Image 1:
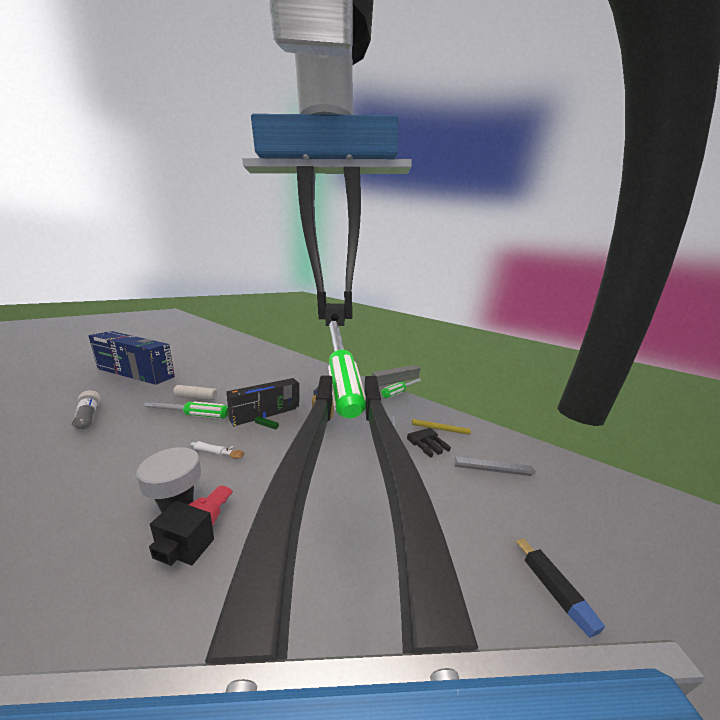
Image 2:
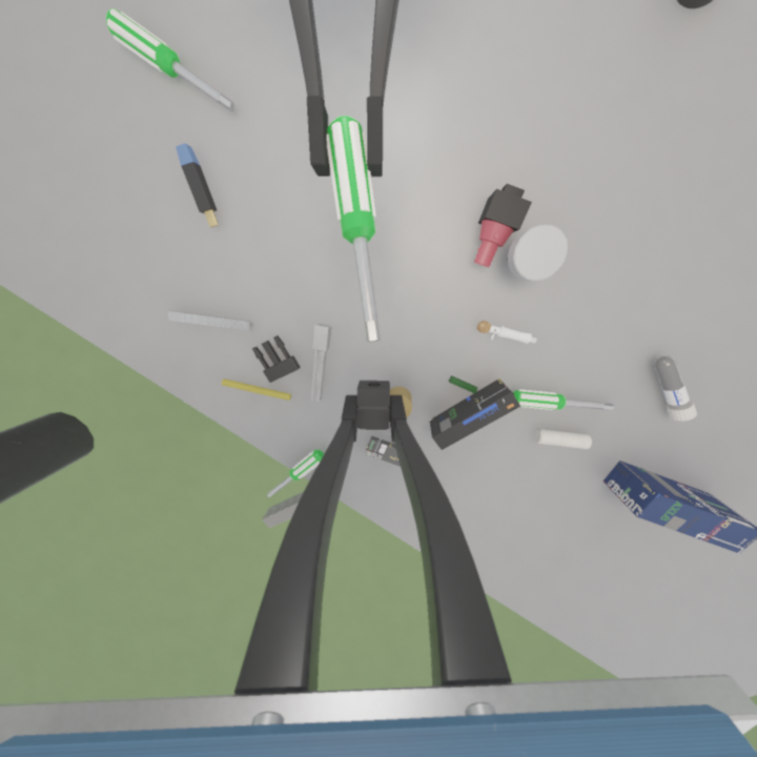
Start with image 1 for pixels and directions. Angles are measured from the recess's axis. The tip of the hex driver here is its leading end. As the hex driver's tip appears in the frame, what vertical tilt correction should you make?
Tip tilted down
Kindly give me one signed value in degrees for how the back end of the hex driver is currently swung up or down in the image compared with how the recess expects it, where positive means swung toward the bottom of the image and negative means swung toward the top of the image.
+12°
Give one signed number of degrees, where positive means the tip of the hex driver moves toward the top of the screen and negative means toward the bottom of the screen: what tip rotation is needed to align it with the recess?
-12
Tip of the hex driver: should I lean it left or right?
Right.
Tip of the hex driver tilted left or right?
Left
